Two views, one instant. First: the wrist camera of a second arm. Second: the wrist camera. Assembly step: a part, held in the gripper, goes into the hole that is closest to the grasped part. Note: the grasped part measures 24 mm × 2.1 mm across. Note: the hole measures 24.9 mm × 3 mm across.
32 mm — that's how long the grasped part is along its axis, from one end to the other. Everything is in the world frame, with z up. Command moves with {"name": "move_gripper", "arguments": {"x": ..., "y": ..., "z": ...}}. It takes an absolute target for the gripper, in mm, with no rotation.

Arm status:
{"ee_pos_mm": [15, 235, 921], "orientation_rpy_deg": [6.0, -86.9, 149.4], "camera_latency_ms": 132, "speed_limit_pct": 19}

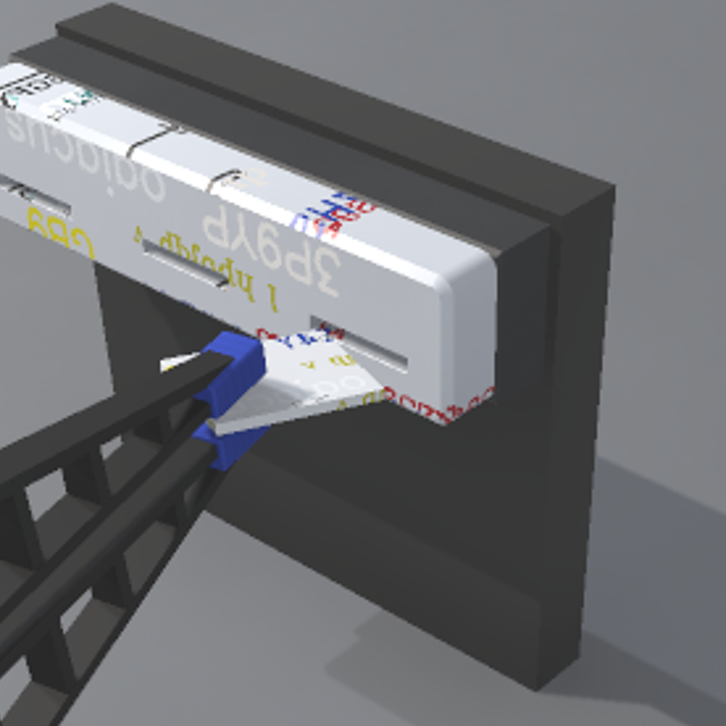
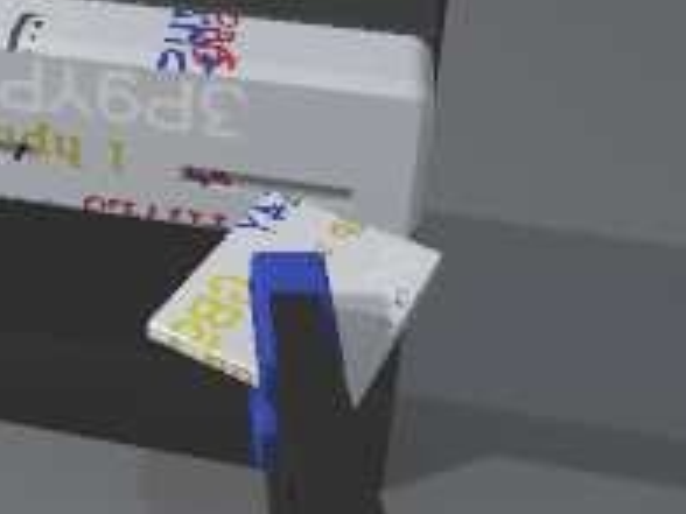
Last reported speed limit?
19%
